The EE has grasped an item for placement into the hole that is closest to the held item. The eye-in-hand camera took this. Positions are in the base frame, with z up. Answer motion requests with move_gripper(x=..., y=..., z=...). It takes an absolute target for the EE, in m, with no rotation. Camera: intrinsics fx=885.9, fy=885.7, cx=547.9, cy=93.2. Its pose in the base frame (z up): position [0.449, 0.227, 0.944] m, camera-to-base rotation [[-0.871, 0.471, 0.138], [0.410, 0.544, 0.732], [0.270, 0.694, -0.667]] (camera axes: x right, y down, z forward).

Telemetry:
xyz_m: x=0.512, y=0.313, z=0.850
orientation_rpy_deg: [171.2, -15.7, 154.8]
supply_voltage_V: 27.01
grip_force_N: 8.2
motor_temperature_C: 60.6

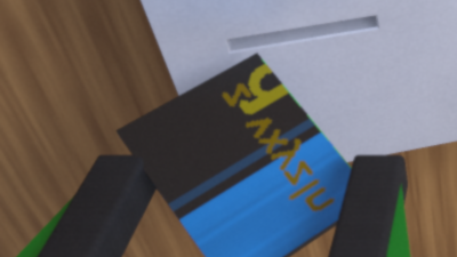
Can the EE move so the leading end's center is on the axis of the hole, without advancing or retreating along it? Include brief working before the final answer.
Now at x=0.512, y=0.313, z=0.850
Move by x=-0.016, y=0.008, z=0.000
x: 0.512 - 0.016 = 0.496
y: 0.313 + 0.008 = 0.321
z: 0.850 + 0.000 = 0.850
So: move_gripper(x=0.496, y=0.321, z=0.850)
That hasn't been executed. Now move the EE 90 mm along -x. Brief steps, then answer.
Now at x=0.512, y=0.313, z=0.850
Move by x=-0.090, y=0.000, z=0.000
x: 0.512 - 0.090 = 0.422
y: 0.313 + 0.000 = 0.313
z: 0.850 + 0.000 = 0.850
So: move_gripper(x=0.422, y=0.313, z=0.850)
